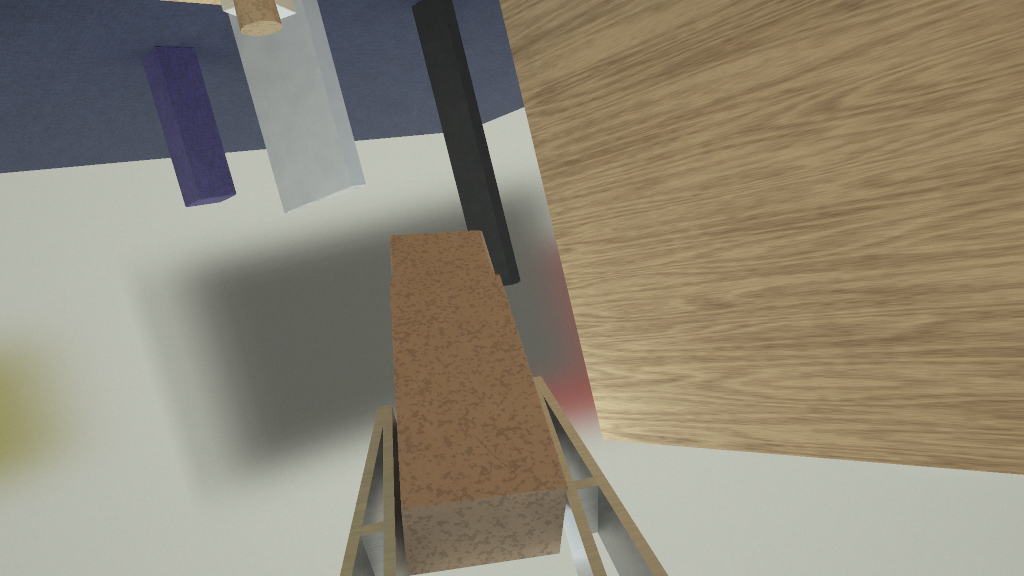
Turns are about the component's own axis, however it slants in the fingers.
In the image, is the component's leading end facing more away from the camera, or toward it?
away
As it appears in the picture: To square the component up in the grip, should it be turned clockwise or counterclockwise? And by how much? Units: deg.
counterclockwise, 7°
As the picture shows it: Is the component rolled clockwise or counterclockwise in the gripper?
clockwise
